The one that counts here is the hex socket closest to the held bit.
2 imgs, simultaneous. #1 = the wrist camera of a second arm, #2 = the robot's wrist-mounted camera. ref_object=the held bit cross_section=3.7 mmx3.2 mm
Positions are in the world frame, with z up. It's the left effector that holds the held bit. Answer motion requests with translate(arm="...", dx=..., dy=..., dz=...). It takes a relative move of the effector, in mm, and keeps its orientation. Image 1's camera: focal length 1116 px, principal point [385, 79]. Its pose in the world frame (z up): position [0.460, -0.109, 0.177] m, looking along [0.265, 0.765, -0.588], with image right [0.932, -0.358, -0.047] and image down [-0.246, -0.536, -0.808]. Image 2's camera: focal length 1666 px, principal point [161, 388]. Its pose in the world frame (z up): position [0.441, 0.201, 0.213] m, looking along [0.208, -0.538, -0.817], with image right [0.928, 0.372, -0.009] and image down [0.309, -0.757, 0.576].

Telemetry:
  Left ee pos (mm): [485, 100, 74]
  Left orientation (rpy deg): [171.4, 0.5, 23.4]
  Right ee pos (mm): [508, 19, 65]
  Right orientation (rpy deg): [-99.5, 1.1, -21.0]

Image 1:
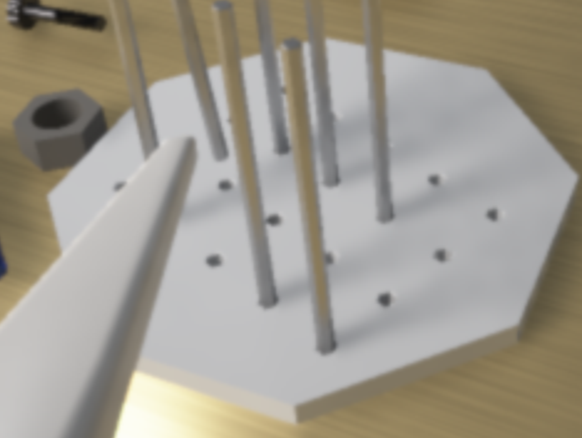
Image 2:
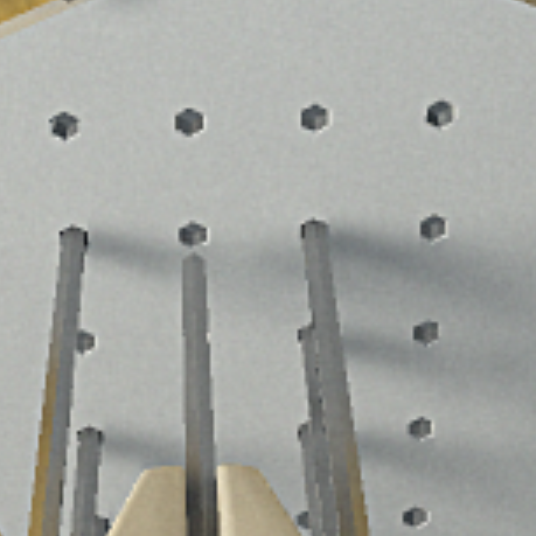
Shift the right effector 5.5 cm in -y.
translate(arm="right", dx=0, dy=-55, dz=0)
